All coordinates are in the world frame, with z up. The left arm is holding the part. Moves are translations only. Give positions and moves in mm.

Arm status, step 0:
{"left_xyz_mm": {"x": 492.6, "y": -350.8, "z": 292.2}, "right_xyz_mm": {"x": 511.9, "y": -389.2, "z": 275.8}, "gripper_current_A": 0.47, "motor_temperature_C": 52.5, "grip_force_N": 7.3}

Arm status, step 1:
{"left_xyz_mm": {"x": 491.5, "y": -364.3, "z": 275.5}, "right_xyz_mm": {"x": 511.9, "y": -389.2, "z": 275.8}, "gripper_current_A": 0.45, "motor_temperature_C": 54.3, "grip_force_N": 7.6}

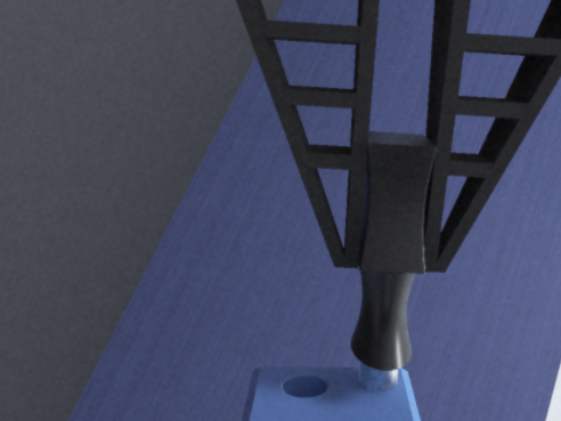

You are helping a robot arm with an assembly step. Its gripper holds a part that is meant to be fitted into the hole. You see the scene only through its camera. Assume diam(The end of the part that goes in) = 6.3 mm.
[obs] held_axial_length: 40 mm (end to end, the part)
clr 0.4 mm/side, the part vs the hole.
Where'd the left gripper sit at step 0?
{"x": 492.6, "y": -350.8, "z": 292.2}

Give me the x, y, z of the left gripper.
{"x": 491.5, "y": -364.3, "z": 275.5}
